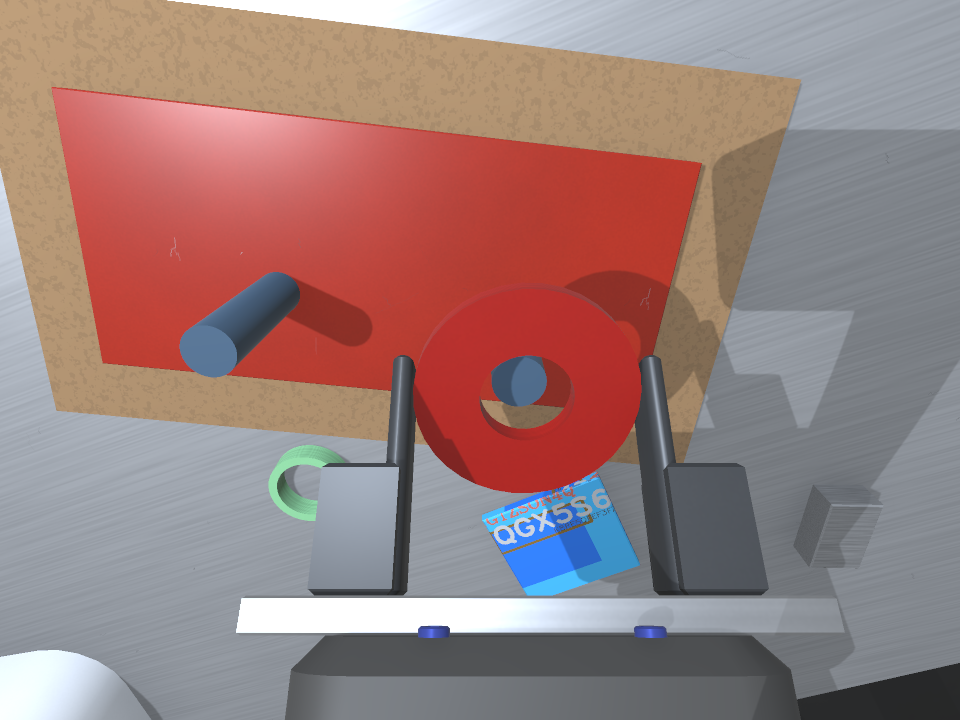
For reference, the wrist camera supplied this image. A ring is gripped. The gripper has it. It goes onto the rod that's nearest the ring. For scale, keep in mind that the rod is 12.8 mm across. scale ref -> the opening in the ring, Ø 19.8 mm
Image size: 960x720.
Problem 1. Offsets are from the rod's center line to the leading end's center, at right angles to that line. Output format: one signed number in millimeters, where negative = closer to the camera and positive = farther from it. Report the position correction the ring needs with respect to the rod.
2
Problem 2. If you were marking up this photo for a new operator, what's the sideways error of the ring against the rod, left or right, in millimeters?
Right, 1 mm
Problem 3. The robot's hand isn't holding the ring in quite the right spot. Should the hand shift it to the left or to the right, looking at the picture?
It should shift it to the left.
